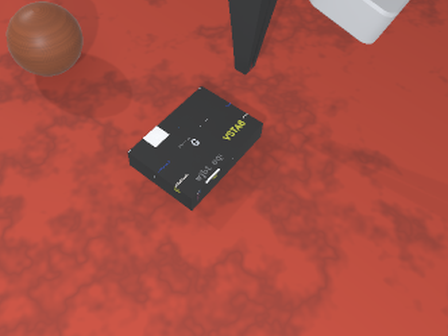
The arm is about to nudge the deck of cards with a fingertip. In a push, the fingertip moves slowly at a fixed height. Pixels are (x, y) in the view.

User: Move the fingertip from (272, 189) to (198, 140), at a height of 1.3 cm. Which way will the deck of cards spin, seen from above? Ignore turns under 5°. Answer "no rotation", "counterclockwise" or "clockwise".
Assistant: no rotation
